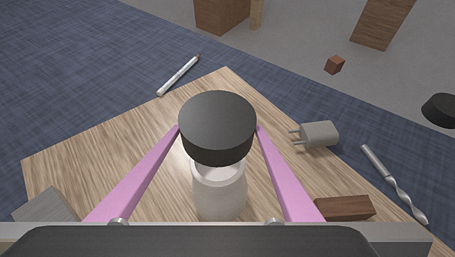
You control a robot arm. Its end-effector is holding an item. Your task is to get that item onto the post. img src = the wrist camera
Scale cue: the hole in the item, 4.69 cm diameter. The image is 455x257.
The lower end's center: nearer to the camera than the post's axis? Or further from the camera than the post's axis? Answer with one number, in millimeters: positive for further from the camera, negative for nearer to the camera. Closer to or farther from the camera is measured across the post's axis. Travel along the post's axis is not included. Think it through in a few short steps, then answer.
Lower end at (217, 136), post at (217, 159)
Gap along the axis ≈ 29.6 mm
Pushed straight on, it lands at (218, 157)
Its miss has a component of 2.2 px further from the camera
Scale that way ≈ 1.06 px/mm
Offset = 2.2 / 1.06 = 2.1 mm
Final answer: 2.1
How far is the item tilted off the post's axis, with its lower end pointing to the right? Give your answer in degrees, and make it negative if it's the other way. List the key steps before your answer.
Lower end at (217, 136)
20 mm back along its center line: (217, 118)
If it were straight, that would be at (216, 118)
The difference has a component of 1.0 px to the right
At about 1.55 px/mm, that's 1.0 / 1.55 = 0.6 mm
Its back end leans asin(0.6 / 20) = 2° that way, so its lower end points to the left
Final answer: -2
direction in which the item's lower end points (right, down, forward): [-0.03, 0.62, 0.79]
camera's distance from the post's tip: 18.2 cm
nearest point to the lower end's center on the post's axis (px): (216, 138)
